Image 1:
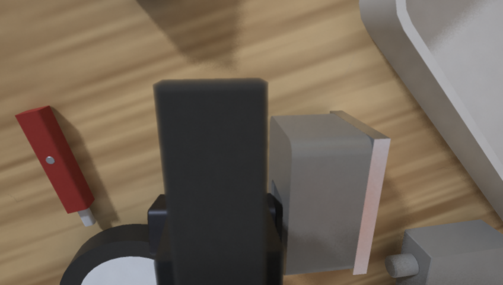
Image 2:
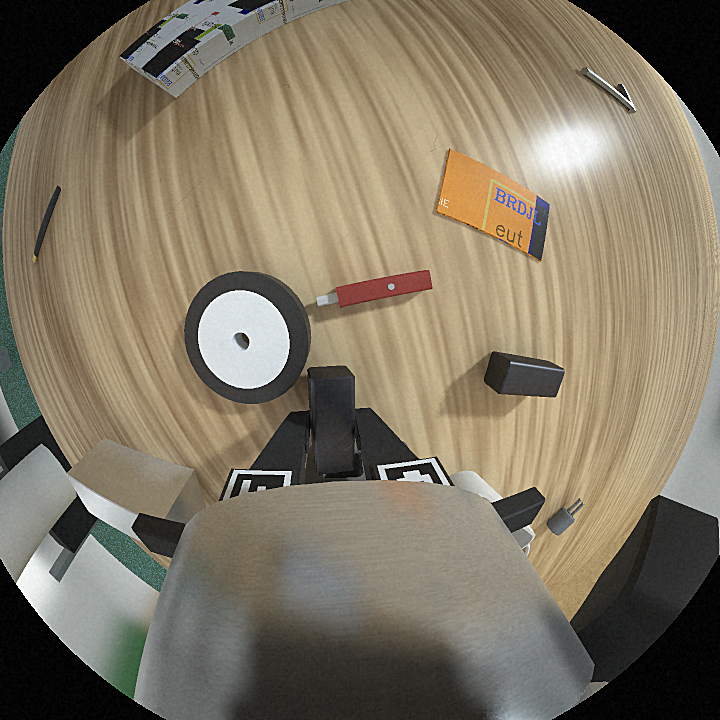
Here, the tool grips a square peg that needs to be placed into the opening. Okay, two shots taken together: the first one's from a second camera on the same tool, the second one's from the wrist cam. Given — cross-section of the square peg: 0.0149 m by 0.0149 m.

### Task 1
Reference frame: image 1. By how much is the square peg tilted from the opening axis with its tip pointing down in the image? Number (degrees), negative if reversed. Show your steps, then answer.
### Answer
Tip at x=273, y=220
30 mm back along its center line: x=180, y=222
If it were straight, that would be at x=179, y=228
The difference has a component of 5.9 px up in the image
At about 3.28 px/mm, that's 5.9 / 3.28 = 1.8 mm
Its rear end leans asin(1.8 / 30) = 3° that way, so its tip points down in the image
So: 3

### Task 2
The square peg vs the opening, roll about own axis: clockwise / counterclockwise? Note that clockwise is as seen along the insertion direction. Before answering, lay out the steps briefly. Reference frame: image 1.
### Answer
Across its tip, its midline runs from x=273, y=240 to x=273, y=200
Matched to the opening, that would run from x=272, y=238 to x=274, y=202
So it's rolled about 11° counterclockwise
So: Counterclockwise

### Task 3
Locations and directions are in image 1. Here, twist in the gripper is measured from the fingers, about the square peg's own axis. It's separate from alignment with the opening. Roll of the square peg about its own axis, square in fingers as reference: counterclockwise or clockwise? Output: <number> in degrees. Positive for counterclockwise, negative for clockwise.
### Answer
7

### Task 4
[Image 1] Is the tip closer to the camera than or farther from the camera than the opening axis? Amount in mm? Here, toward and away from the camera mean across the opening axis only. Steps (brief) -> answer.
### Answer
Image 1: tip at x=273, y=220, opening at x=276, y=212
Image 2: tip at x=333, y=462, opening at x=340, y=463
Let g be the gap along the axis, d the offset away from image 1's camera, and s the offset downward in image 1
s ≈ 2.6 mm
In image 1 it looks 1.1 mm out along the axis: 0.98 g + 0.19 d = 1.1
In image 2 it looks -3.1 mm across the axis (right is positive): -0.57 d - 0.82 s = -3.1
Solving: g = 0.8 mm, d = 1.7 mm
So: 1.7 mm farther

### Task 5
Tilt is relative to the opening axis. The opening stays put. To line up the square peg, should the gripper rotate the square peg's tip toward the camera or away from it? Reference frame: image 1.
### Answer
Rotate the tip 3° away from the camera.

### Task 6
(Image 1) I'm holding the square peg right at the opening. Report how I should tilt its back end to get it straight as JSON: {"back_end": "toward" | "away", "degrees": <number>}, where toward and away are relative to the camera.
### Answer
{"back_end": "toward", "degrees": 3}
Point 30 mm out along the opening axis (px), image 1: x=181, y=219
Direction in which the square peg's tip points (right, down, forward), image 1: [1.00, 0.00, 0.05]
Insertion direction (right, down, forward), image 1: [0.99, -0.05, 0.12]
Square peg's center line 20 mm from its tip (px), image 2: x=331, y=418
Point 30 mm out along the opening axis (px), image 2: x=337, y=397
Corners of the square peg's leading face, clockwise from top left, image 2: x=313, y=454, x=346, y=451, x=354, y=470, x=317, y=474
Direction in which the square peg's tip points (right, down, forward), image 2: [-0.01, 0.98, 0.22]
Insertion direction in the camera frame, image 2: [0.00, 0.95, 0.30]
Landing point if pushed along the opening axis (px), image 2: x=333, y=463
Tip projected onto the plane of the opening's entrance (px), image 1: x=276, y=220
